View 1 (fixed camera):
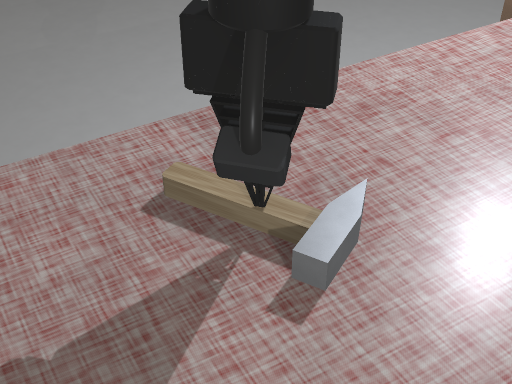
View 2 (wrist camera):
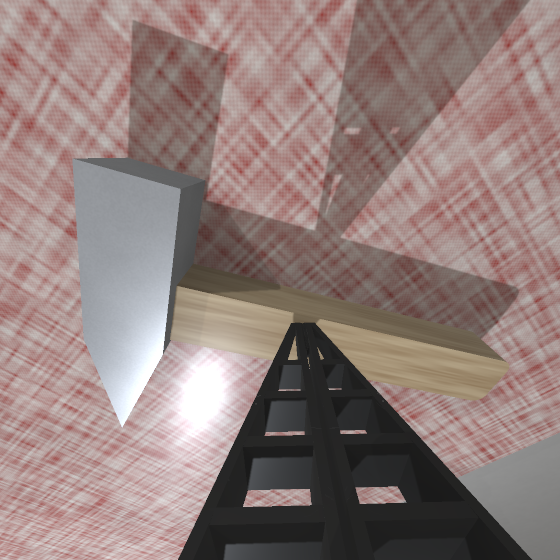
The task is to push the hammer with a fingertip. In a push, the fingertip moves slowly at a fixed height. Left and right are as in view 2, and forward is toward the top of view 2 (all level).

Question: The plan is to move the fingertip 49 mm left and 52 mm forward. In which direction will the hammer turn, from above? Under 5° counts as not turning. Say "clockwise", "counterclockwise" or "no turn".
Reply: counterclockwise
